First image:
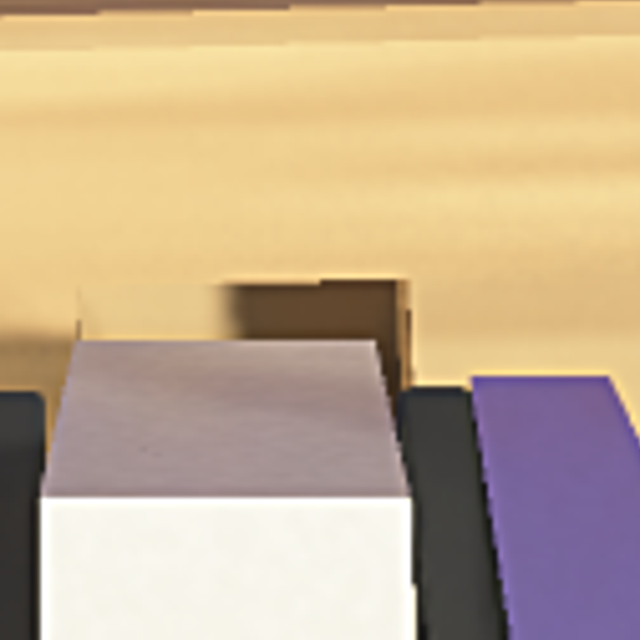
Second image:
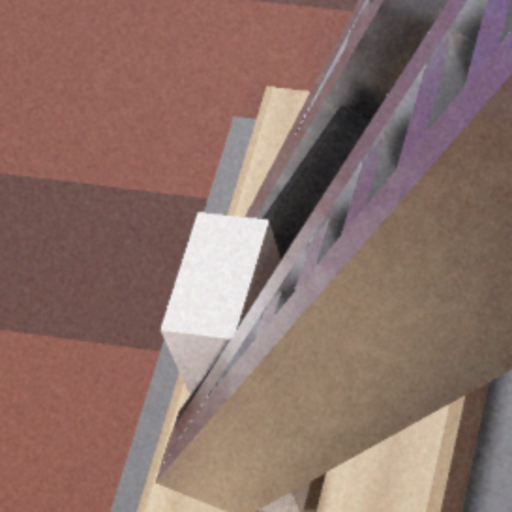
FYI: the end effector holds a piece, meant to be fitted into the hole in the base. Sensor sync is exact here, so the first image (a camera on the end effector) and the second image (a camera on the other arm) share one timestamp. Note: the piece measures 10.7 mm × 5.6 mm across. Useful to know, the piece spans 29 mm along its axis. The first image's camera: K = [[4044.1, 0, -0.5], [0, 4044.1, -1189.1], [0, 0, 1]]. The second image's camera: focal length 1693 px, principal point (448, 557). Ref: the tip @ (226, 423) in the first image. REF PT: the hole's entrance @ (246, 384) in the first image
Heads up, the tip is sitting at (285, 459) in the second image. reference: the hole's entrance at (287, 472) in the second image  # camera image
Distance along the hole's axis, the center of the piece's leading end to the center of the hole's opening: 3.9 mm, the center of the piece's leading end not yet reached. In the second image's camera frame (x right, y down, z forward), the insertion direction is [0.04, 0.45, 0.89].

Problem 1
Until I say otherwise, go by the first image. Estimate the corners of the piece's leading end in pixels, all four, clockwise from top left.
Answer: (75, 341), (374, 340), (379, 507), (77, 507)

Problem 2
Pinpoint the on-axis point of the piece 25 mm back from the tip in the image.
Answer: (226, 574)

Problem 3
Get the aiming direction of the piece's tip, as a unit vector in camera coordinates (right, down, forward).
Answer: [0.05, 0.21, 0.98]

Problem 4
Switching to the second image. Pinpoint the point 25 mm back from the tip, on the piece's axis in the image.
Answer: (225, 301)

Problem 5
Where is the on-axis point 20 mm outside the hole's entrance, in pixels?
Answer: (256, 350)

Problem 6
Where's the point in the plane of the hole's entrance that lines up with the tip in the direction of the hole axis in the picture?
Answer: (290, 481)

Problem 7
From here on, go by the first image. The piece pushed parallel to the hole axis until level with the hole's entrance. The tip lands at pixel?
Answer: (222, 399)

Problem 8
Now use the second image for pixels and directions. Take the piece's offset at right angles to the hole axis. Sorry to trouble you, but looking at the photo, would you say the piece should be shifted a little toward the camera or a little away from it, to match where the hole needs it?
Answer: away

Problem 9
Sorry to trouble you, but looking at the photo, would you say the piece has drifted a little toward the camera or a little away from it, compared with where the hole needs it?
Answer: toward

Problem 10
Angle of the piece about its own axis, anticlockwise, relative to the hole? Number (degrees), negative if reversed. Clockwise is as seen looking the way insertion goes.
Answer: -1

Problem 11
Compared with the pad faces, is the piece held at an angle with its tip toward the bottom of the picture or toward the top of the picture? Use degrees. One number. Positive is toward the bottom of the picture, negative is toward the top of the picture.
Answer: -2

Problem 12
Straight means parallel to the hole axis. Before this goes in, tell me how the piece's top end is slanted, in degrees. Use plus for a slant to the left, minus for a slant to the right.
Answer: +3°

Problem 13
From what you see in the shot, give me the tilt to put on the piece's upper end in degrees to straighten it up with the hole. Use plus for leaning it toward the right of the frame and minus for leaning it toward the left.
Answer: 3°
